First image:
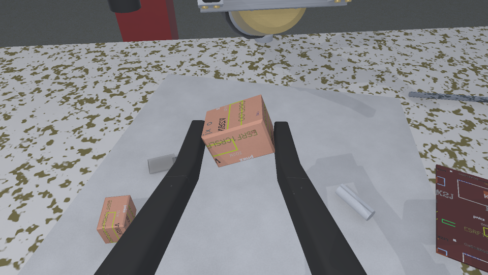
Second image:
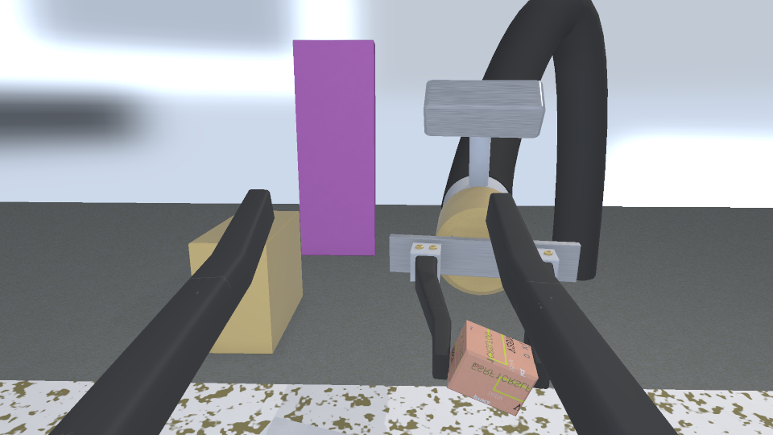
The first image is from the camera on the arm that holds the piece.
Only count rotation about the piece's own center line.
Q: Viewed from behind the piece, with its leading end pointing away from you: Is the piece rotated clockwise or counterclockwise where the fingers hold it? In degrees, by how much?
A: Counterclockwise, 21°
